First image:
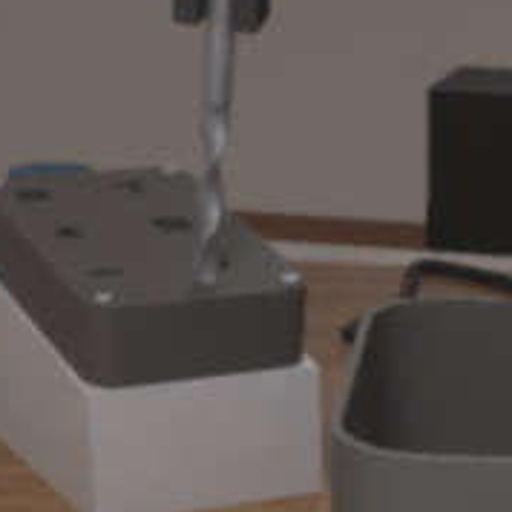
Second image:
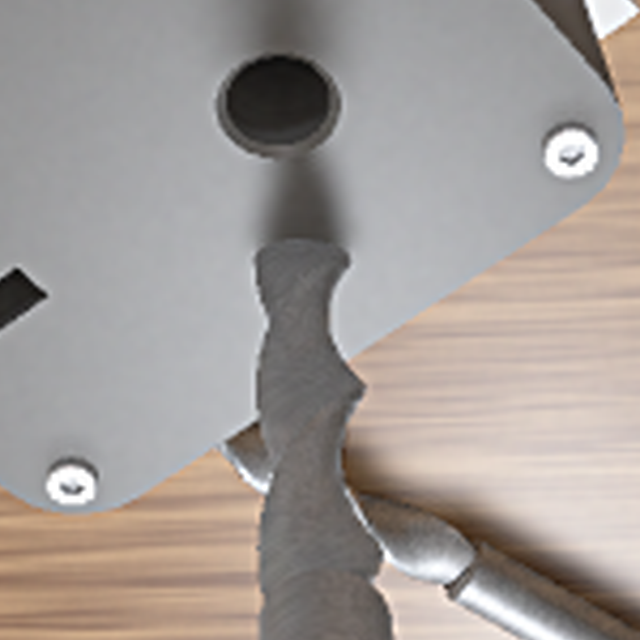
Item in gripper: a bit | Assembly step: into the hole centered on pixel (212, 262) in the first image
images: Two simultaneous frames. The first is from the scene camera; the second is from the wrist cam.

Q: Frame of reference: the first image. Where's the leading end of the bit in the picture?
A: (204, 280)
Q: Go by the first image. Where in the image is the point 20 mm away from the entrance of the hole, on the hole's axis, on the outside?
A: (214, 192)
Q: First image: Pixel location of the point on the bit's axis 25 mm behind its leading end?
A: (210, 187)
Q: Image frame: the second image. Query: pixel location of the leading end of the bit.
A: (303, 259)
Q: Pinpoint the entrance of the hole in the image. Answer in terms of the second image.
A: (278, 106)
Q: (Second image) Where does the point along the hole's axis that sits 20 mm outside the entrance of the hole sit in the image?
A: (284, 258)
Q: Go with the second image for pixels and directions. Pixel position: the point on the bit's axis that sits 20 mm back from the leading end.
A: (310, 386)
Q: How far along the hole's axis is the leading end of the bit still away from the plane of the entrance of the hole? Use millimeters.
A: 0 mm
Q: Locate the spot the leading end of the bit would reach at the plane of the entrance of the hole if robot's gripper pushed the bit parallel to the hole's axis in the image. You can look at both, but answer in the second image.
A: (303, 255)
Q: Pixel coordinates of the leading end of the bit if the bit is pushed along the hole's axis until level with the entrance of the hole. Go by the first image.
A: (204, 281)
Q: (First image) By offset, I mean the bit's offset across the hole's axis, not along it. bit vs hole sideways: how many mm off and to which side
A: 2 mm, left
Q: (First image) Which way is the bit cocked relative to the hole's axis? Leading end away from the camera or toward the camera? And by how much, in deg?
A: 9 degrees toward
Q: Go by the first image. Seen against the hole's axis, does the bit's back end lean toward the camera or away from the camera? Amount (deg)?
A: 9 degrees away
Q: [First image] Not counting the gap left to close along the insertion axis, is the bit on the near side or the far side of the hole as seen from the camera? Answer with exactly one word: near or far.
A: near
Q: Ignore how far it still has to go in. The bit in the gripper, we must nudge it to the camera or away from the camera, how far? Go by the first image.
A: Away from the camera, 14 mm.
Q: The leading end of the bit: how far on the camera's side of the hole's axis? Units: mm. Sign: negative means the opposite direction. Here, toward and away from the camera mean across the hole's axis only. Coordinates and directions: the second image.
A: -14
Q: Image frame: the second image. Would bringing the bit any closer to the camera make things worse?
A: No
